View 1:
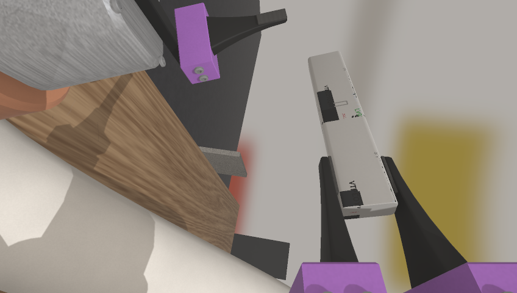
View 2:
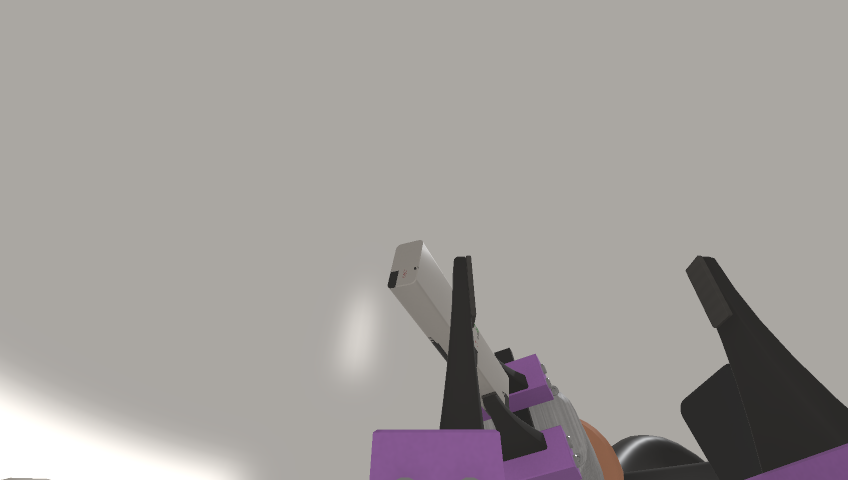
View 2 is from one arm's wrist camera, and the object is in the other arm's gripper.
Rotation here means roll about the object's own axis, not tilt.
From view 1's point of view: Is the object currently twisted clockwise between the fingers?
No
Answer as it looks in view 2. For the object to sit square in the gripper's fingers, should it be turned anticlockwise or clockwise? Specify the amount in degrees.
Anticlockwise, 14°
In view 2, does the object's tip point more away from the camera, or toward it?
Toward
